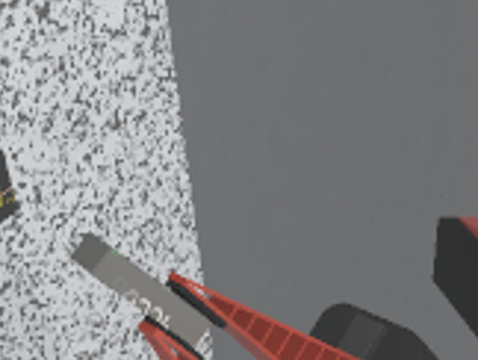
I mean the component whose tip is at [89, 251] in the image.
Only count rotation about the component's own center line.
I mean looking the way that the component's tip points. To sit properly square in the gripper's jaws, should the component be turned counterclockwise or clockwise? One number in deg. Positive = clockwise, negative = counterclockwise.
+11
